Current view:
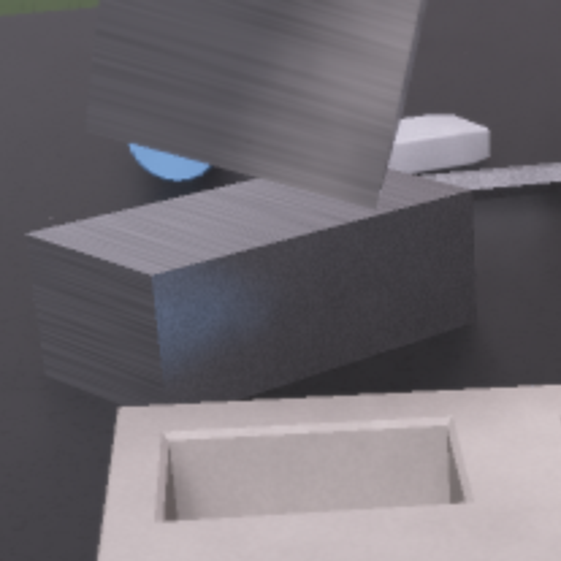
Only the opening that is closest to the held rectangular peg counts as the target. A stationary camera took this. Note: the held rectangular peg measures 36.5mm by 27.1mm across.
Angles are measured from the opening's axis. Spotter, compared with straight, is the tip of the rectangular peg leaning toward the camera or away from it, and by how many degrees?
Away from the camera, 17°
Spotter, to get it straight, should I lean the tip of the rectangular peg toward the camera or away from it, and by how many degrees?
Toward the camera, 17°
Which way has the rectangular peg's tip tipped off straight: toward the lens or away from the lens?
Away from the lens, by 17°.
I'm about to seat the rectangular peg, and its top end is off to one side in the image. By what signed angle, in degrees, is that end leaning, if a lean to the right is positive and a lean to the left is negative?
12°
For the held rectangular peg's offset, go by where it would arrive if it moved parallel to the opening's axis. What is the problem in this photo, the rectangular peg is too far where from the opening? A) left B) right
A
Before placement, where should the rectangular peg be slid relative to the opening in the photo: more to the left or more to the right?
It should be slid more to the right.
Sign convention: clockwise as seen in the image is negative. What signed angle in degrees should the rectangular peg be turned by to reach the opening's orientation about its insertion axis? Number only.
10
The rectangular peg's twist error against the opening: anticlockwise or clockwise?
The twist error is clockwise.
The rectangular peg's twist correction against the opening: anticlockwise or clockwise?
The twist correction is anticlockwise.
